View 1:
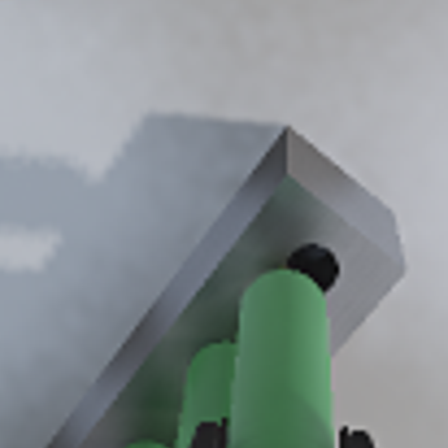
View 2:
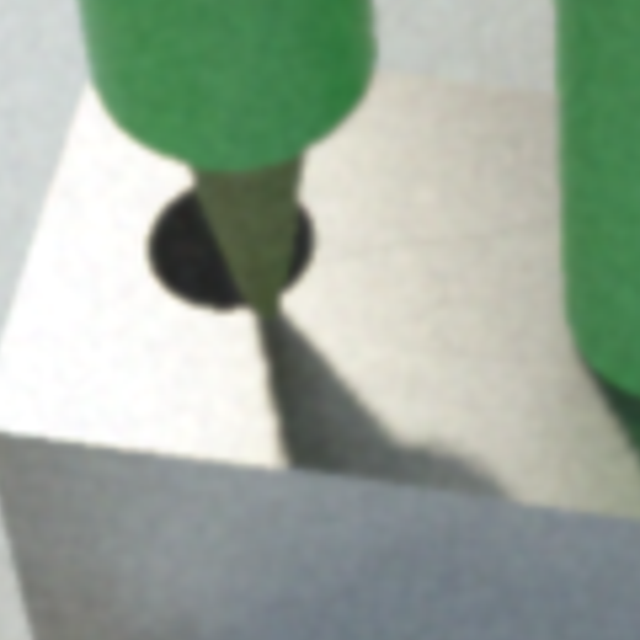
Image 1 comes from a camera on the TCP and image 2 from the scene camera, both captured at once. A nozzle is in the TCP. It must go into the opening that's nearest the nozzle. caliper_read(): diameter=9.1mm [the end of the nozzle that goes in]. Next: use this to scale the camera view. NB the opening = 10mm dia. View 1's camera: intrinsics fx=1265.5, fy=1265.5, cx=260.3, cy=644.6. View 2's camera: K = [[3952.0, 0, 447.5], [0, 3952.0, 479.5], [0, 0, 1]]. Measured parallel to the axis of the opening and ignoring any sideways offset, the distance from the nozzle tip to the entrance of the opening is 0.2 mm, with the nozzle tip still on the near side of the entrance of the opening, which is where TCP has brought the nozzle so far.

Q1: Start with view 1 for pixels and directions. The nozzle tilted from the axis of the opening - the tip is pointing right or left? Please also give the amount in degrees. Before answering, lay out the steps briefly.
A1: Tip at (284, 269)
50 mm back along its center line: (282, 378)
If it were straight, that would be at (283, 378)
The difference has a component of 1.0 px left
At about 6.42 px/mm, that's 1.0 / 6.42 = 0.2 mm
Its tail end leans asin(0.2 / 50) = 0° that way
Answer: 0°
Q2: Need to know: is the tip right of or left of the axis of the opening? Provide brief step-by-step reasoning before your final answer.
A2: Tip at (284, 269), opening at (312, 270)
Gap along the axis ≈ 0.2 mm
Pushed straight in, it lands at (284, 269)
Its miss has a component of 27.9 px left
Scale that way ≈ 5.32 px/mm
Offset = 27.9 / 5.32 = 5.2 mm
Answer: Left
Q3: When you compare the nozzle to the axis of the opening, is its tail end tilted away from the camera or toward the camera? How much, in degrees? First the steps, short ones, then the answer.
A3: If it were straight, the nozzle would be seen about 19° from end-on
It's seen about 19° from end-on
Its tail end leans 19 - 19 = 0°
Answer: 0°
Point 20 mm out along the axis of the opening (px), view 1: (313, 309)
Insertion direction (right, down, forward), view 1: [0.02, -0.58, 0.81]
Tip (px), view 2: (265, 308)
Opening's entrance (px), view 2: (230, 243)
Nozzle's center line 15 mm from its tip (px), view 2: (244, 141)
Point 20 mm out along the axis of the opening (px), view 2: (197, 14)
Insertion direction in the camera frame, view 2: [0.04, 0.56, 0.83]
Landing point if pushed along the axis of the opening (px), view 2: (266, 309)
